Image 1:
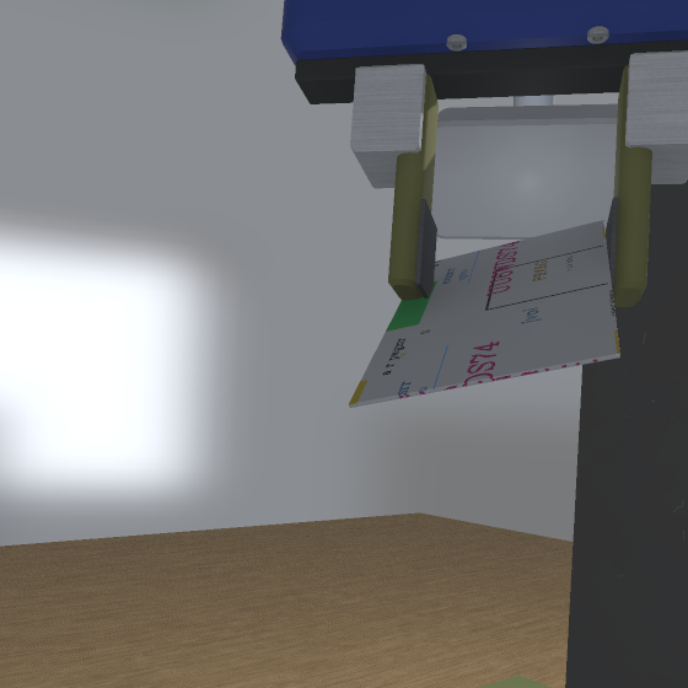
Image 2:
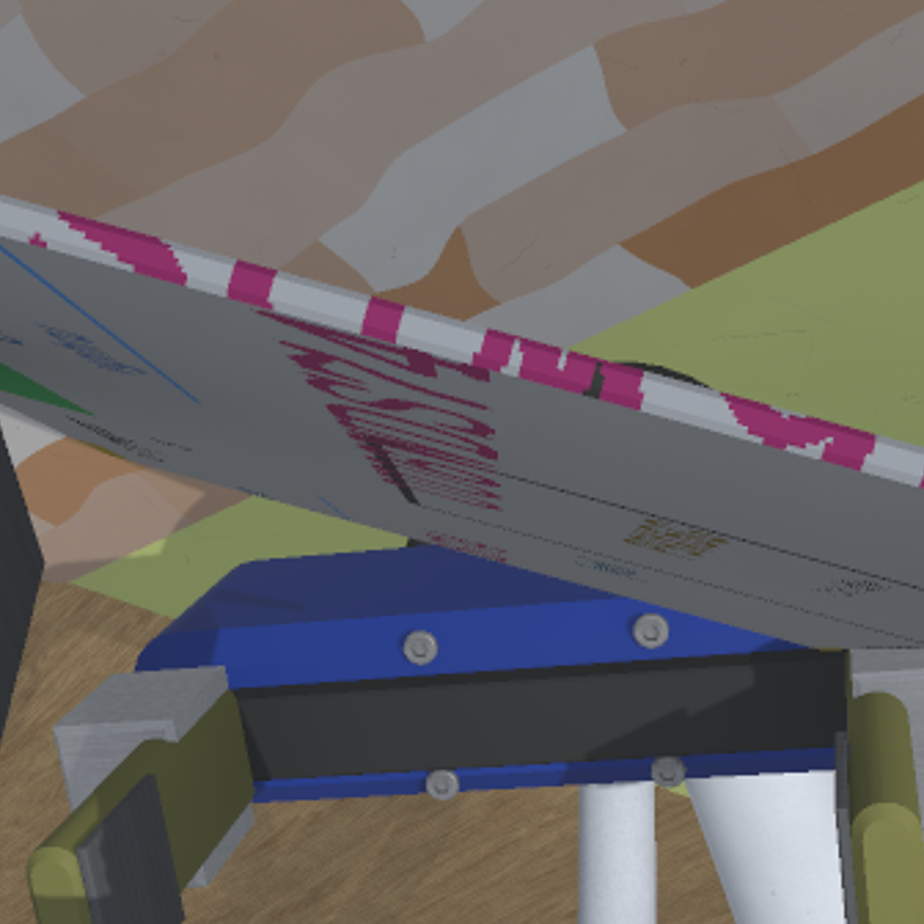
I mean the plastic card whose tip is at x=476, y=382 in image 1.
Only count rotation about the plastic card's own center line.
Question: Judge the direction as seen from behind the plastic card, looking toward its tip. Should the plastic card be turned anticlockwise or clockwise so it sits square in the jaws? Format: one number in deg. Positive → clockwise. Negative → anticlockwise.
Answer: -14
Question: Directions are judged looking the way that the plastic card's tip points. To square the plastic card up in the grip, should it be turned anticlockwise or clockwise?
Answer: Anticlockwise
